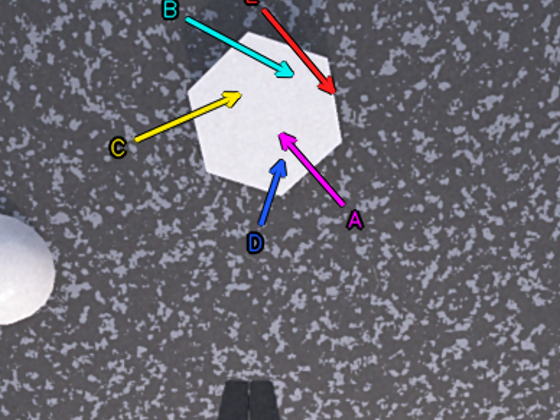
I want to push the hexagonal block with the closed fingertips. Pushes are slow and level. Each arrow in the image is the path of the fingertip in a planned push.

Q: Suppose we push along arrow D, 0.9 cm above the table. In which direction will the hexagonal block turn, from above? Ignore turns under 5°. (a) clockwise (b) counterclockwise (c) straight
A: b
